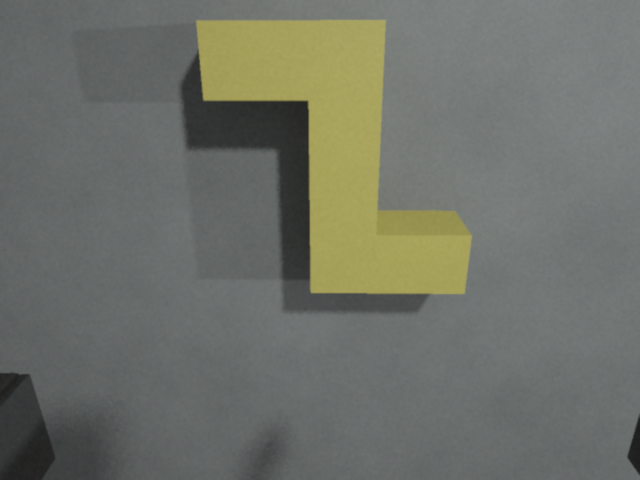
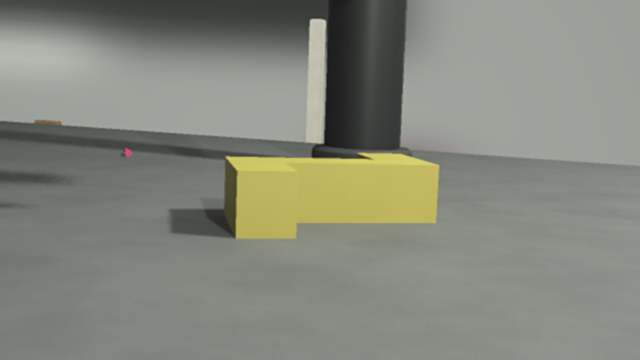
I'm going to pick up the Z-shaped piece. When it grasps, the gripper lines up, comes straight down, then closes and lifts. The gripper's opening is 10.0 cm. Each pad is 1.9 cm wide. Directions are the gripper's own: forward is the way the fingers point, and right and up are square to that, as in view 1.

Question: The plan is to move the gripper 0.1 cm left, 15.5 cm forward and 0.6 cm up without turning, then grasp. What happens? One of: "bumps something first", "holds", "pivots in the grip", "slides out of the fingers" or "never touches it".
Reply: holds

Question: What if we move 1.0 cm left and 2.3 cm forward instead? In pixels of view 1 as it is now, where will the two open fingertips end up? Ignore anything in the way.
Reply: (54, 340) and (527, 336)
